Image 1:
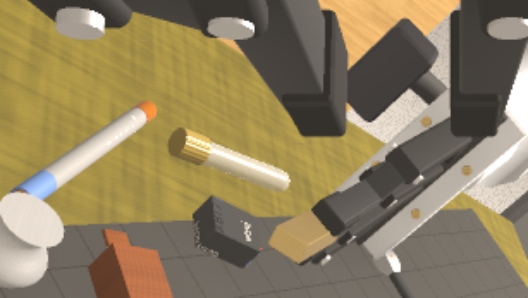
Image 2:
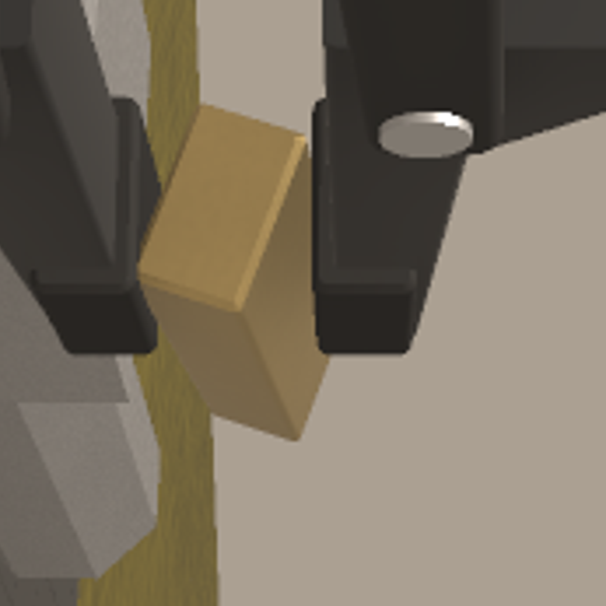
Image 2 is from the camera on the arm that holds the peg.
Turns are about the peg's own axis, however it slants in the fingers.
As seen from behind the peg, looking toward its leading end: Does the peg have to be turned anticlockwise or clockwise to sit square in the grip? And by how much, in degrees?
20 deg anticlockwise

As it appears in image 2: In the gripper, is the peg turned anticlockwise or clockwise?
clockwise

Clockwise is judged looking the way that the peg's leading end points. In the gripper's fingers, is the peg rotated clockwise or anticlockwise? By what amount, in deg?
20 deg clockwise

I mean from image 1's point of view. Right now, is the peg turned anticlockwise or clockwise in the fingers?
anticlockwise
